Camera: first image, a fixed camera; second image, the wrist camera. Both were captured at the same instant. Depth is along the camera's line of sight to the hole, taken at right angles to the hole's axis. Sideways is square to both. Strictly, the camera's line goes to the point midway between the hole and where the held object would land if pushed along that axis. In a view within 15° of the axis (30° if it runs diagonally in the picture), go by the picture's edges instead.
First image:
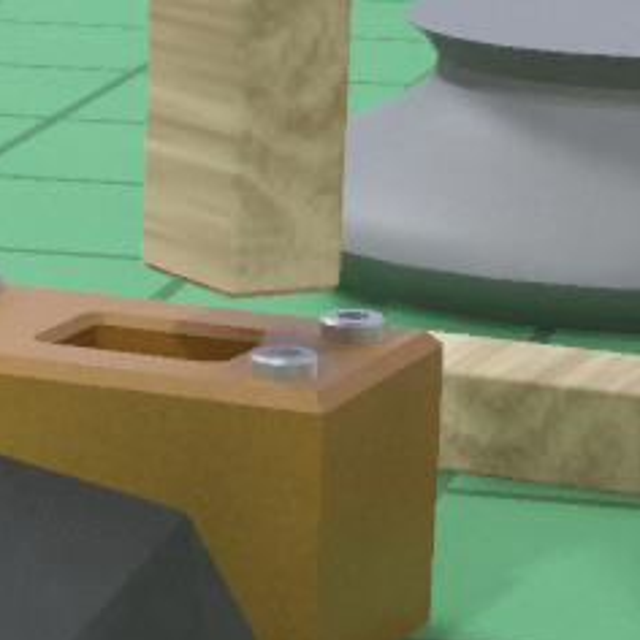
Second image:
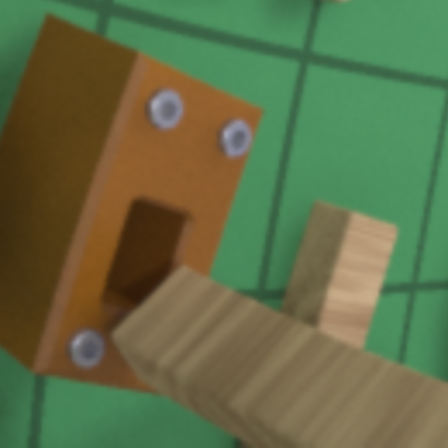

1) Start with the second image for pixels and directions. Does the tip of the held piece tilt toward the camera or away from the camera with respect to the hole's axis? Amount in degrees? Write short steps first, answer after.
Tip at (159, 322)
30 mm back along its center line: (341, 415)
If it were straight, that would be at (334, 416)
The difference has a component of 5.6 px away from the camera
At about 5.41 px/mm, that's 5.6 / 5.41 = 1.0 mm
Its back end leans asin(1.0 / 30) = 2° that way, so its tip points toward the camera
=> 2° toward
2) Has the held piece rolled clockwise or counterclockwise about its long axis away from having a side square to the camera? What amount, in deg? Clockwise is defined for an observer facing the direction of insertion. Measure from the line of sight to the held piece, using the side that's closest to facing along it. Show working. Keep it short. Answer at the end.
Across its tip, its midline runs from (126, 355) to (192, 289)
Square to the camera, that would run from (137, 365) to (182, 279)
So it's rolled about 23° clockwise
=> 23° clockwise
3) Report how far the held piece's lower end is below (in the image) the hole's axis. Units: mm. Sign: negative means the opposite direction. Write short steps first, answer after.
Tip at (159, 322), hole at (147, 260)
Gap along the axis ≈ 4.9 mm
Pushed straight in, it lands at (136, 307)
Its miss has a component of 46.4 px down in the image
Scale that way ≈ 7.17 px/mm
Offset = 46.4 / 7.17 = 6.5 mm
=> 6.5
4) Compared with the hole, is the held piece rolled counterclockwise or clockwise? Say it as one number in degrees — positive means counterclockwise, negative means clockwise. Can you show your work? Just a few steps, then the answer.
Across its tip, its midline runs from (126, 355) to (192, 289)
Matched to the hole, that would run from (146, 368) to (174, 275)
So it's rolled about 37° clockwise
=> -37
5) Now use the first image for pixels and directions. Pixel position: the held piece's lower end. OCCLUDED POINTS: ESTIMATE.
(239, 280)
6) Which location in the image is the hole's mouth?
(154, 336)
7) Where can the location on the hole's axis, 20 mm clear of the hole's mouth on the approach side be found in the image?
(158, 69)
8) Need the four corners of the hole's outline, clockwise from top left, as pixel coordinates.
(38, 339), (96, 312), (270, 333), (216, 360)
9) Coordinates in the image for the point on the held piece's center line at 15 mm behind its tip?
(246, 76)
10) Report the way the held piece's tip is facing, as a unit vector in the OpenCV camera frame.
[-0.02, 0.92, 0.39]
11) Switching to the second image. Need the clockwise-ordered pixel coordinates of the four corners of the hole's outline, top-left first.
(136, 199), (191, 217), (159, 318), (102, 305)
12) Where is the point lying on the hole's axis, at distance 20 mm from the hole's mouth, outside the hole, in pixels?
(252, 317)
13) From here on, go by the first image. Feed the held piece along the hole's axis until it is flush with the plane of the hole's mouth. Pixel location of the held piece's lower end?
(237, 344)
